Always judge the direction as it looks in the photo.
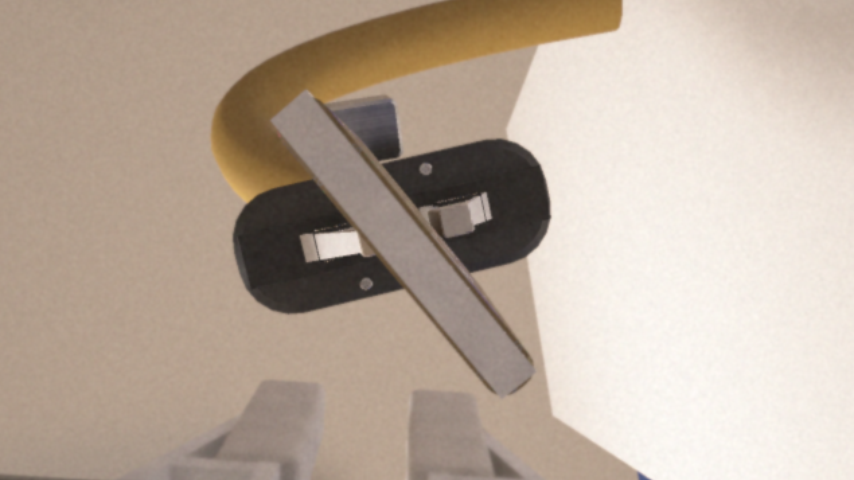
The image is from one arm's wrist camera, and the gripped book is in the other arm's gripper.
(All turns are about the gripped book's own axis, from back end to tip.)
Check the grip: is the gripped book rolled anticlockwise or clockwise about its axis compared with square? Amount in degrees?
Anticlockwise, 26.7 degrees
